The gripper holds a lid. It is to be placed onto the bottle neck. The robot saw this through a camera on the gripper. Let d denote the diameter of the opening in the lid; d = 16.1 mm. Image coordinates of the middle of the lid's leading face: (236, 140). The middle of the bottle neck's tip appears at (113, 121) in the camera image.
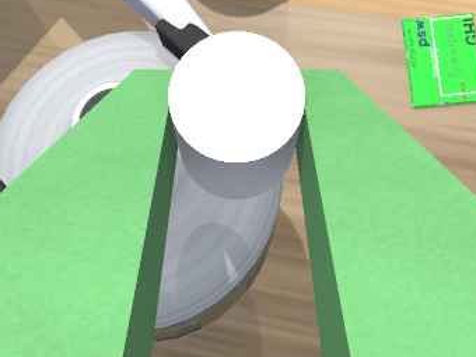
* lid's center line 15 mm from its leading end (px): (236, 114)
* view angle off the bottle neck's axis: 19.2 deg
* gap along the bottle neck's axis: 0.1 mm
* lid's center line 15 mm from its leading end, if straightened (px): (236, 114)
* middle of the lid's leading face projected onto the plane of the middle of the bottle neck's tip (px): (236, 141)
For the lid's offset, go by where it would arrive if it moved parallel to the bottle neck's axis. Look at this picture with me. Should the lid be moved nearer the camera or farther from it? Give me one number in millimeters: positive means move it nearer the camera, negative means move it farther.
-9.1 mm
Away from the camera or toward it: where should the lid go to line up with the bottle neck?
Away from it
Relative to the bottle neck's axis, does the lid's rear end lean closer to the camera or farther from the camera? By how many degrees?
0.0 deg
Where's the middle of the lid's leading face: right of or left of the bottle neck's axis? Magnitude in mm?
20.0 mm right
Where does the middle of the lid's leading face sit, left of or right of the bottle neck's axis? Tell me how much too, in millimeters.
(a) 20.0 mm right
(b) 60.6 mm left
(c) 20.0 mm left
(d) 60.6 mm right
a
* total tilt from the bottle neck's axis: 0.0 deg
